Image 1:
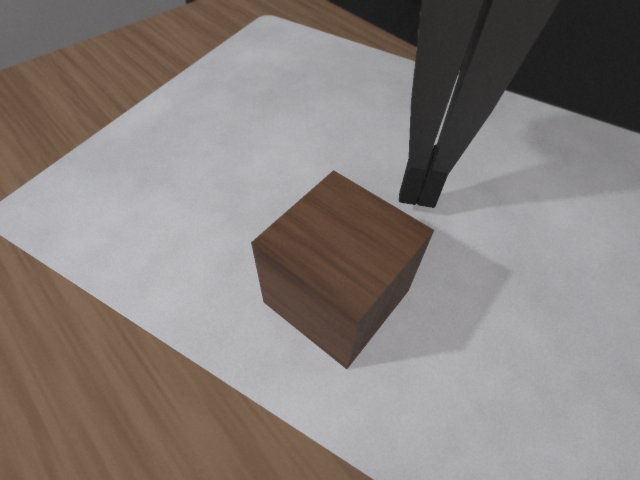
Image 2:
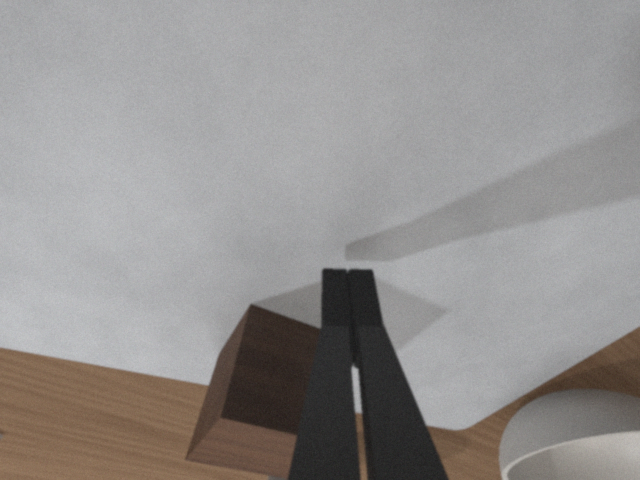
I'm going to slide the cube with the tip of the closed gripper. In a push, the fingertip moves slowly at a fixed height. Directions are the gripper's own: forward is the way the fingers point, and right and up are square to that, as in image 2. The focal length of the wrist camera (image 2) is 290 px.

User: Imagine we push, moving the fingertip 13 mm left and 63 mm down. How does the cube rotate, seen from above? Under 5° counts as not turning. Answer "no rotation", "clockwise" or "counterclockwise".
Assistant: clockwise

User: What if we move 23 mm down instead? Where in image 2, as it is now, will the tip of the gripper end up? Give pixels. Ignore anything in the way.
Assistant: [343, 315]

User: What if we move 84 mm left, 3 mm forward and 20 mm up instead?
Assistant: [105, 224]
